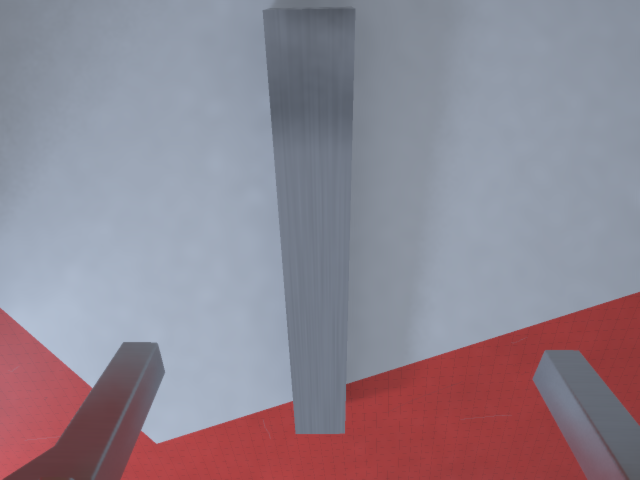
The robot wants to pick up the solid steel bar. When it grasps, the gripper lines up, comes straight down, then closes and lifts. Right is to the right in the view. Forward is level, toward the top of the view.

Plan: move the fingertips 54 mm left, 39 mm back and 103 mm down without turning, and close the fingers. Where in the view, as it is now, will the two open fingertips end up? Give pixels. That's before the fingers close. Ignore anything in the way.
(141, 264) and (333, 267)

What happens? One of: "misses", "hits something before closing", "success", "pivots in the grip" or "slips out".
hits something before closing

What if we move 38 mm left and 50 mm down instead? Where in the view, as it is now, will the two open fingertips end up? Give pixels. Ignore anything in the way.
(105, 257) and (378, 263)

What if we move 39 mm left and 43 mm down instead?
(95, 267) and (378, 273)

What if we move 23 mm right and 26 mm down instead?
(257, 297) and (572, 304)

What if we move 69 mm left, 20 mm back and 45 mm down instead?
(34, 306) and (297, 311)

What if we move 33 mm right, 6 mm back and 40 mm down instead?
(291, 287) and (574, 293)

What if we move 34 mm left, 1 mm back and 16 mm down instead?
(71, 320) and (406, 326)
